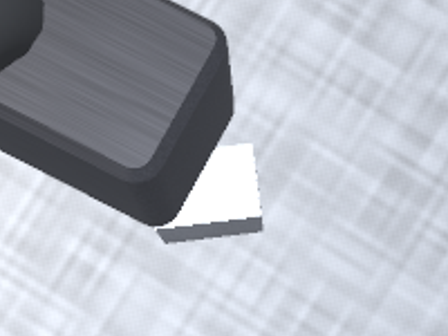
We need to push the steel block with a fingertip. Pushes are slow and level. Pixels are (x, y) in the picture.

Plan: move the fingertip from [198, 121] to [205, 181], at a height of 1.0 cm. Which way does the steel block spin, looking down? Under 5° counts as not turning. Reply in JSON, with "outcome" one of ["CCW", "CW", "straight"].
{"outcome": "straight"}

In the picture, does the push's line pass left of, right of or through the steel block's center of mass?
Through it

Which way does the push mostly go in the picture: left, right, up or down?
down
